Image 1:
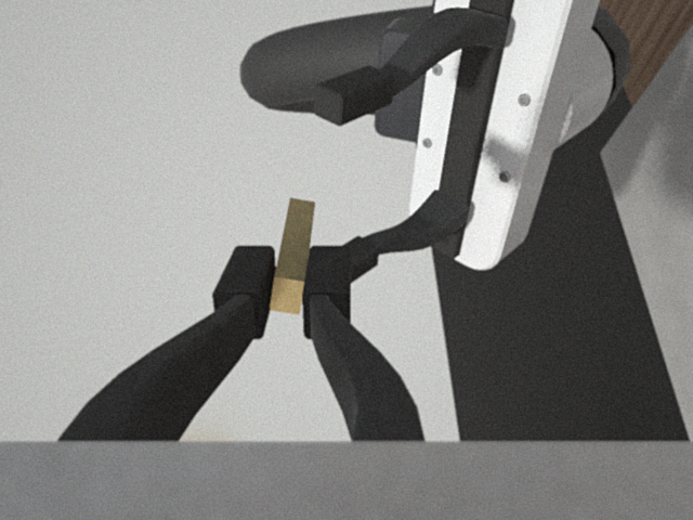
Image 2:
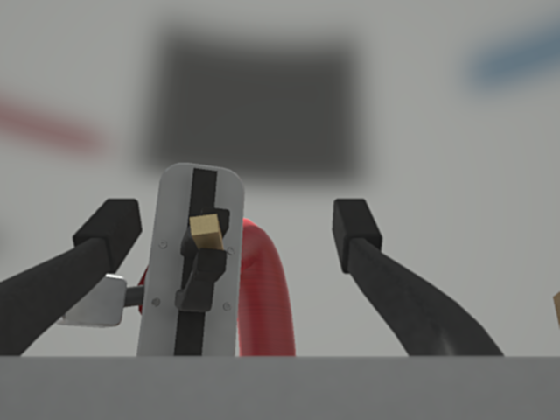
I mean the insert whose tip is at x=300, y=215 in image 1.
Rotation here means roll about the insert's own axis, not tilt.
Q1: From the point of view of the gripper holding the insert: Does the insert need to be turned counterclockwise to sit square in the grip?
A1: yes

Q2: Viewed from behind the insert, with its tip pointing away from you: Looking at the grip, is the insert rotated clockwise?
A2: yes

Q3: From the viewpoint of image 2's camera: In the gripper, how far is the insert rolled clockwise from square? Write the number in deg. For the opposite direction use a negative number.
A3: -11
